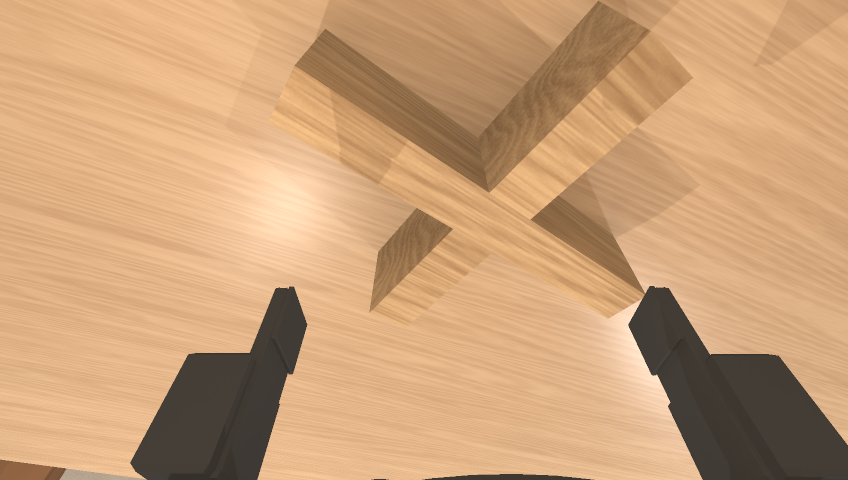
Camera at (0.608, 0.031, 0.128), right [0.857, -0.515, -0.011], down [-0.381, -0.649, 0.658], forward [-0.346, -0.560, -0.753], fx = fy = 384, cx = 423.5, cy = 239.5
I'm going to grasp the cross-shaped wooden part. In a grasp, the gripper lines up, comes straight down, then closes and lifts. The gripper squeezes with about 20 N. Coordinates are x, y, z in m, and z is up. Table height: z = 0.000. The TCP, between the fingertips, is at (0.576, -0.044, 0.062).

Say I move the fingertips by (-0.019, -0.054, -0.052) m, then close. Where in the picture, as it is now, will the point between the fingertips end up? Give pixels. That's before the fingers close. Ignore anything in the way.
(475, 295)

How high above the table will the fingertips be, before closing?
0.009 m

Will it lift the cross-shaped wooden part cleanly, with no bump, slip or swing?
No.

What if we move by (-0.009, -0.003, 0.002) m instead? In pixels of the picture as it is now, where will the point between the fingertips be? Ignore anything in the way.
(444, 328)

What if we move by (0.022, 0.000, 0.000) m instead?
(546, 277)

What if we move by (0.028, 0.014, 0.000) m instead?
(551, 229)

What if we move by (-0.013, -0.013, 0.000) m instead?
(448, 344)

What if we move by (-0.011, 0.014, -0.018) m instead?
(409, 242)

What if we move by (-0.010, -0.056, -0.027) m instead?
(503, 338)

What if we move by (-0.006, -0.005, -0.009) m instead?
(454, 296)
